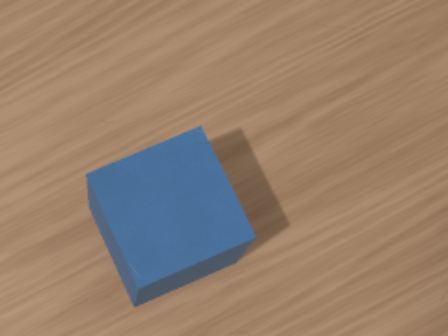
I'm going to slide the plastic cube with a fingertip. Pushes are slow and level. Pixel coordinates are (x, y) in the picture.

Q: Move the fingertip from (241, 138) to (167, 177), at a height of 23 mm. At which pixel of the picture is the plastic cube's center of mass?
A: (165, 221)

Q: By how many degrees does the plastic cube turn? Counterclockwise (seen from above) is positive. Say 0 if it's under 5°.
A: 31
